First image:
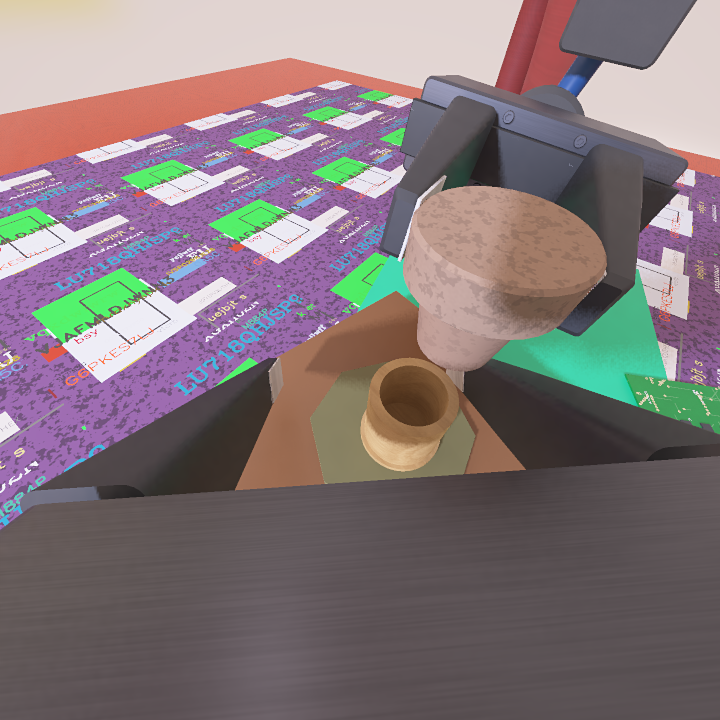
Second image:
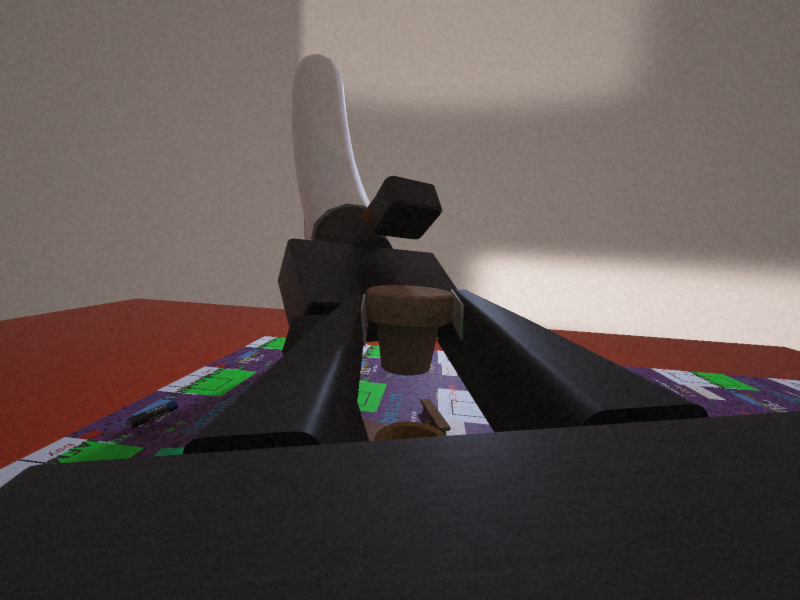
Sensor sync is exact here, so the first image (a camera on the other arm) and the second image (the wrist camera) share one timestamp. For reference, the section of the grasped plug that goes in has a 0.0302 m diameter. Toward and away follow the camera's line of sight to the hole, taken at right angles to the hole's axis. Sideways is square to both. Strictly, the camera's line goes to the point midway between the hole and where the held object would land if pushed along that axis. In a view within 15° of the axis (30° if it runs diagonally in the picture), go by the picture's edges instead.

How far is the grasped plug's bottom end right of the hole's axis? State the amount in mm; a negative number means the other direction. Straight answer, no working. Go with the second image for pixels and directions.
-5.7
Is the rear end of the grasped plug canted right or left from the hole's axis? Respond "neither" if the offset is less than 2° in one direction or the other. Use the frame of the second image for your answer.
neither
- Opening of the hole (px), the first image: (414, 393)
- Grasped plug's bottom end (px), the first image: (454, 340)
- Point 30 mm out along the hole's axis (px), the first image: (429, 353)
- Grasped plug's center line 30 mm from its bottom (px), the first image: (490, 262)
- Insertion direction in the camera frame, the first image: [-0.04, 0.58, 0.81]
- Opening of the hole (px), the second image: (412, 440)
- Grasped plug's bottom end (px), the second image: (405, 366)
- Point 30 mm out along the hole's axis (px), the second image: (415, 386)
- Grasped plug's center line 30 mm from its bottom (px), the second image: (408, 308)
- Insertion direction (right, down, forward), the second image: [-0.05, 0.99, 0.15]
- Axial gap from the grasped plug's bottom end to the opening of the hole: 40.8 mm
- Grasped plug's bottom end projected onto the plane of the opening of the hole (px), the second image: (401, 440)
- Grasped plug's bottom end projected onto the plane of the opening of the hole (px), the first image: (426, 399)
